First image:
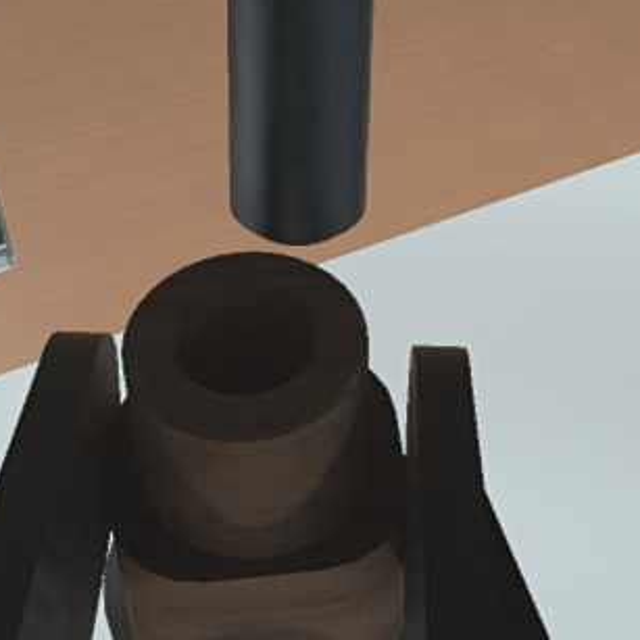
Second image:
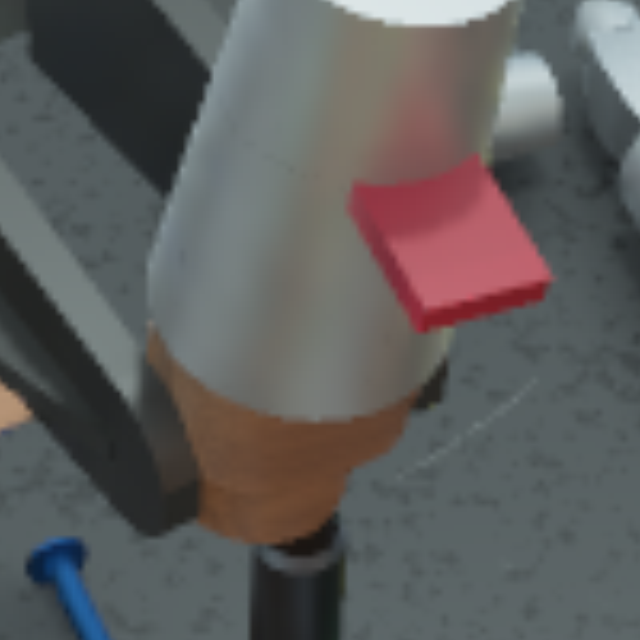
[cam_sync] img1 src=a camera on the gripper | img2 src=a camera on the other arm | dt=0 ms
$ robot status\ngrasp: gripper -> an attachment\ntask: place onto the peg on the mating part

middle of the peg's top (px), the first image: (297, 214)
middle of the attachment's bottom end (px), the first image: (244, 337)
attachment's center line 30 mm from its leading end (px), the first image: (268, 593)
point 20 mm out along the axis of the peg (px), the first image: (294, 443)
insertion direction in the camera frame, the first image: [0.01, -0.89, -0.45]
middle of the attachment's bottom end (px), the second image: (255, 468)
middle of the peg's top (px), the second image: (300, 528)
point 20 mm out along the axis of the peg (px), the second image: (306, 387)
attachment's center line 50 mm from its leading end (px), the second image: (351, 113)
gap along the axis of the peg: 8 mm
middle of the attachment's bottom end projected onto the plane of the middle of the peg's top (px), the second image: (253, 523)
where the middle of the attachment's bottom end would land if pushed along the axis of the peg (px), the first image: (244, 237)
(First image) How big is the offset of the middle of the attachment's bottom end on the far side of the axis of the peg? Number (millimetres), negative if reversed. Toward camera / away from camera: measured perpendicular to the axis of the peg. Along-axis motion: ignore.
-3
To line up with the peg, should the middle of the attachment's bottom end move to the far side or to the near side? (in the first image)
far side
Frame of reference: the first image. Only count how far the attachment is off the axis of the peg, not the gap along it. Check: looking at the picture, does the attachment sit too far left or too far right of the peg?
Too far left
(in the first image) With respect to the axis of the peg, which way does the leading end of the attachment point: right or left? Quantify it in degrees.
left, 3°
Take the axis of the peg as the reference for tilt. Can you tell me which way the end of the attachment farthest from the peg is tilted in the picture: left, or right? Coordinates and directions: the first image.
Right
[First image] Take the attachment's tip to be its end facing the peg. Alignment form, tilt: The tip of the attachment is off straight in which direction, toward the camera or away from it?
The tip is off straight by 9° toward the camera.
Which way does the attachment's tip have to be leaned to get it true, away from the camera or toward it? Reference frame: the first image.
Away
